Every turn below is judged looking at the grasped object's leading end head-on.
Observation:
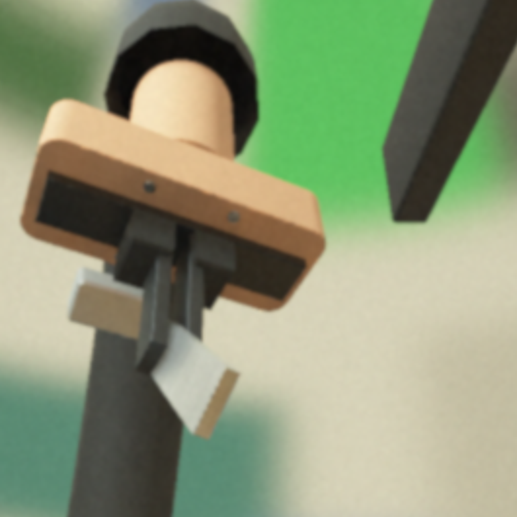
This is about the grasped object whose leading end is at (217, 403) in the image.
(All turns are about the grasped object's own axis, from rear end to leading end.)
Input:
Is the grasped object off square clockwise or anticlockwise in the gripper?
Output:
clockwise
